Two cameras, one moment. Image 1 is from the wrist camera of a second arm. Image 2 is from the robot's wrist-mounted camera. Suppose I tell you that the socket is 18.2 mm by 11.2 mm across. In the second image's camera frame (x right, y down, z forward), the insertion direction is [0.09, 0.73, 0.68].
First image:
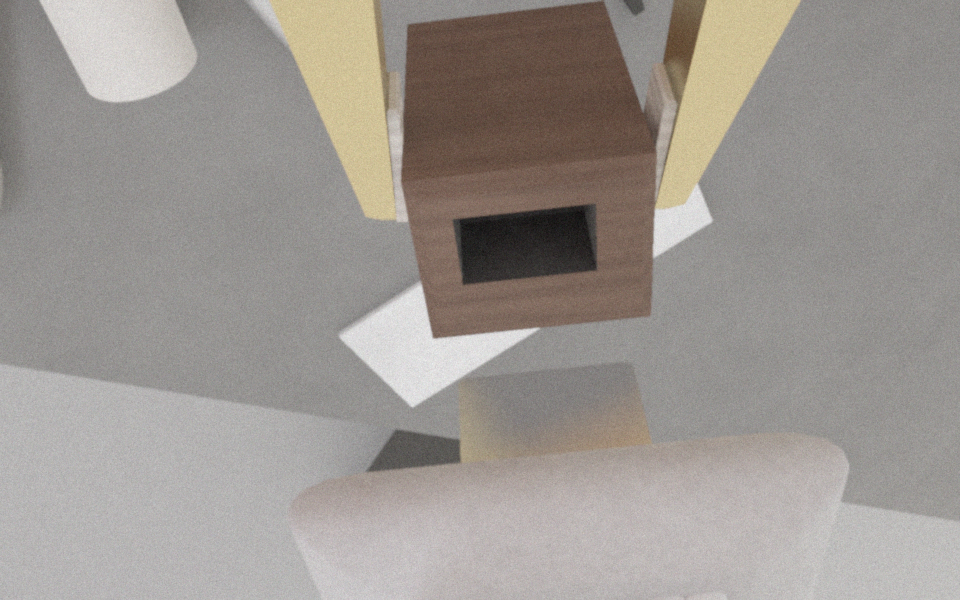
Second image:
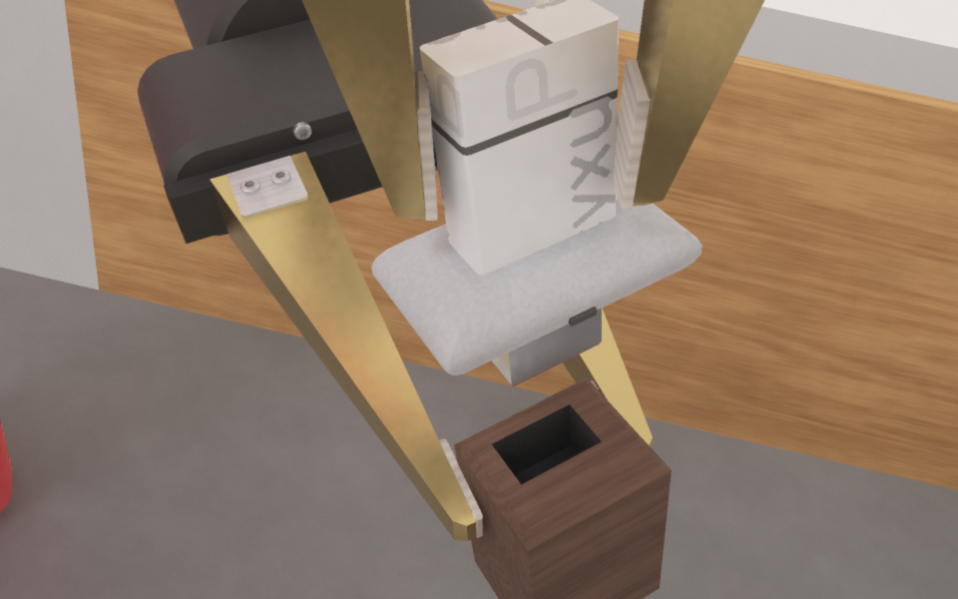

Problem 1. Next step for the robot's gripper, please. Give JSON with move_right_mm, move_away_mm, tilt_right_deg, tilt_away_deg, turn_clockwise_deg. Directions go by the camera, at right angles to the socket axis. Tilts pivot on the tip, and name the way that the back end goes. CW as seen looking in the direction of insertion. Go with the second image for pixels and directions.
{"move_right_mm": 0.0, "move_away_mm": 0.0, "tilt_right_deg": 0, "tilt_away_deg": 0, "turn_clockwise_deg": 0}
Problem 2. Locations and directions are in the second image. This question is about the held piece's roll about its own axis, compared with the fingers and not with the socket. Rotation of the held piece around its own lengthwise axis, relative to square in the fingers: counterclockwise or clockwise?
counterclockwise
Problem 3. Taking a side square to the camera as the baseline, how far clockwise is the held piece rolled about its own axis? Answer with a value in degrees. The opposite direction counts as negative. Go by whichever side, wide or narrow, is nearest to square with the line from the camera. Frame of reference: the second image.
-29
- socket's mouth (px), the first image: x=526, y=245
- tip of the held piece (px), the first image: x=547, y=403
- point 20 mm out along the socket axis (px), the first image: x=541, y=356
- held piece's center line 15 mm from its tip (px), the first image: x=563, y=523
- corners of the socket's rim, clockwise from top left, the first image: x=452, y=219, x=596, y=203, x=597, y=270, x=462, y=285
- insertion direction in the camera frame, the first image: [-0.04, -0.68, 0.74]
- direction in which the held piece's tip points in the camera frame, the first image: [-0.04, -0.67, 0.74]
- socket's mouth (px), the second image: x=546, y=443
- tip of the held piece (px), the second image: x=540, y=347
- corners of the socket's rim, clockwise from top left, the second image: x=491, y=444, x=569, y=404, x=601, y=441, x=521, y=484
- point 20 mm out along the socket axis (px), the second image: x=542, y=373
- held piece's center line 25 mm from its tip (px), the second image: x=532, y=233
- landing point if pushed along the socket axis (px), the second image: x=546, y=442
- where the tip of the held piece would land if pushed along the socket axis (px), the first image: x=526, y=245
